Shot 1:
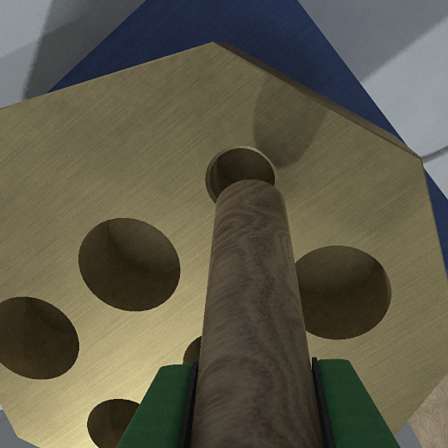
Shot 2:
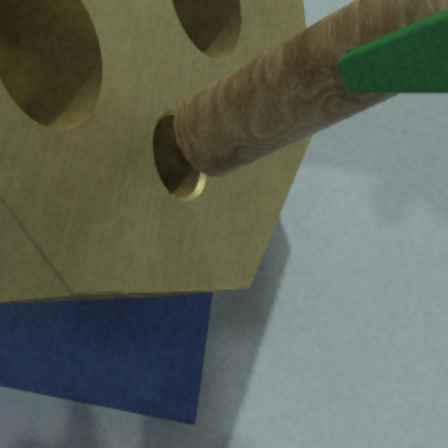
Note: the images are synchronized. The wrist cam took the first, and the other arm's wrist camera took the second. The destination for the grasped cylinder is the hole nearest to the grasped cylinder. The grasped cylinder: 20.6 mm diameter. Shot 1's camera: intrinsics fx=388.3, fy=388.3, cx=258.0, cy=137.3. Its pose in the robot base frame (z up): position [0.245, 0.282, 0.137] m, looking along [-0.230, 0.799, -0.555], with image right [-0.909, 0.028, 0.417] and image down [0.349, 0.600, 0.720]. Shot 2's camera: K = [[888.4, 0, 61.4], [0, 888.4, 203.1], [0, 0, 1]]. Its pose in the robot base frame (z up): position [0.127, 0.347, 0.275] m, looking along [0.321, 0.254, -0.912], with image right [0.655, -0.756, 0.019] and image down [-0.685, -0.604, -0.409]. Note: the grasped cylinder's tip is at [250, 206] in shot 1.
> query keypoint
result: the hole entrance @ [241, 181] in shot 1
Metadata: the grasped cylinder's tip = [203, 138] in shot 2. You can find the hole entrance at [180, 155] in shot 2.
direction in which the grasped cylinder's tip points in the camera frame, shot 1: [-0.03, -0.45, 0.89]
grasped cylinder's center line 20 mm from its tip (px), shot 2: [264, 105]
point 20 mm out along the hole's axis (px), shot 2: [250, 140]
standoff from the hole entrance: 10.3 mm
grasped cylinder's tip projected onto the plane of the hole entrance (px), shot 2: [167, 146]
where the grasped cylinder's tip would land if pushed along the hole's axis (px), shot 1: [253, 193]
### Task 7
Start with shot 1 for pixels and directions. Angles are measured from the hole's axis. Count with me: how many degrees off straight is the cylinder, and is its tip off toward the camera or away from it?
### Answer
11.9 degrees, toward the camera.
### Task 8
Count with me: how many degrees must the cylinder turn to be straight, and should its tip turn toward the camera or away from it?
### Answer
11.9 degrees, away from the camera.
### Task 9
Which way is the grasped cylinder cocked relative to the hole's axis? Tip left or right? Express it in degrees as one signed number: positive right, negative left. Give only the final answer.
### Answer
-9.1
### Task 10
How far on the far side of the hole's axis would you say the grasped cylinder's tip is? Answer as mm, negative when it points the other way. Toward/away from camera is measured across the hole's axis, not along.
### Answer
+3.1
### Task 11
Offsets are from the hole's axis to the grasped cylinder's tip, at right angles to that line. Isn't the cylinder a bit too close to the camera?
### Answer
No
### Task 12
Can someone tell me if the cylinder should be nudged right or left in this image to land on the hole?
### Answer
It should be nudged left.
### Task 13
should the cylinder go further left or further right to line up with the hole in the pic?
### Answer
further left
